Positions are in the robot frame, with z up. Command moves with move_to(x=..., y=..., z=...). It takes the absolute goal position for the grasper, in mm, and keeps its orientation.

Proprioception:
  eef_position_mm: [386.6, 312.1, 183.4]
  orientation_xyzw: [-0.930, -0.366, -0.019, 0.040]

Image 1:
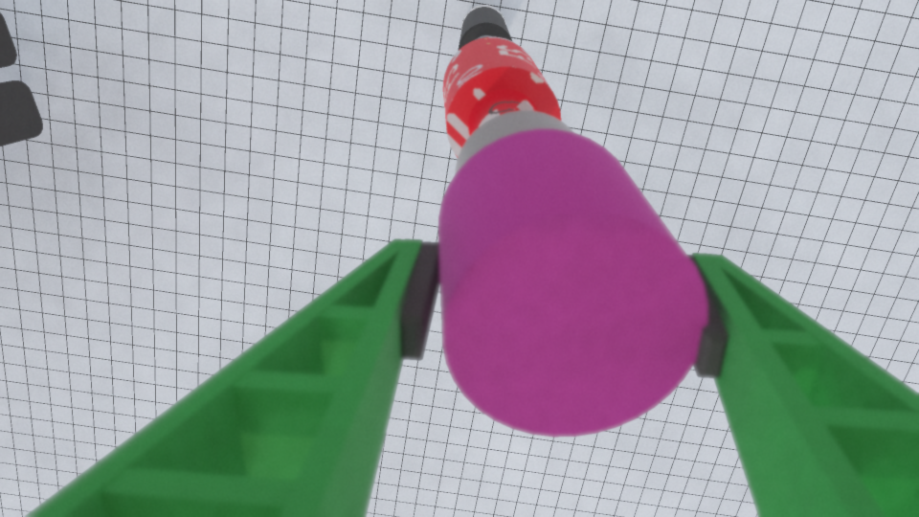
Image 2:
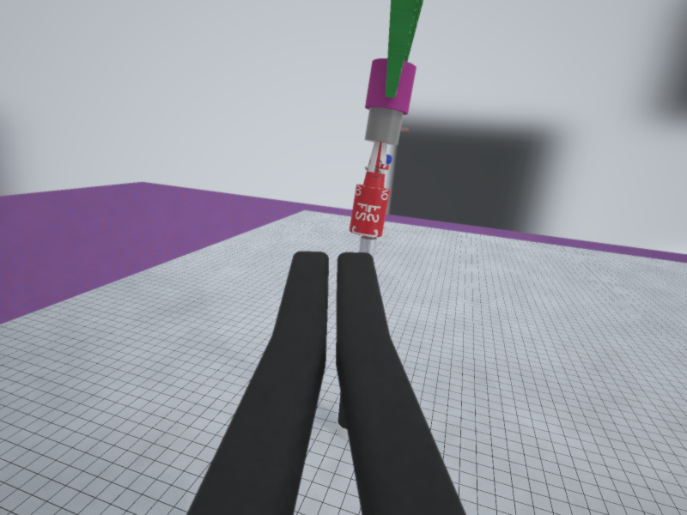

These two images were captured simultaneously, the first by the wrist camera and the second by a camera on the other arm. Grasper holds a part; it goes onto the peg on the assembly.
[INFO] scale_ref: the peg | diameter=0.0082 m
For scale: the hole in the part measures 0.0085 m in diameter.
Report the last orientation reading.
[-0.930, -0.366, -0.019, 0.040]
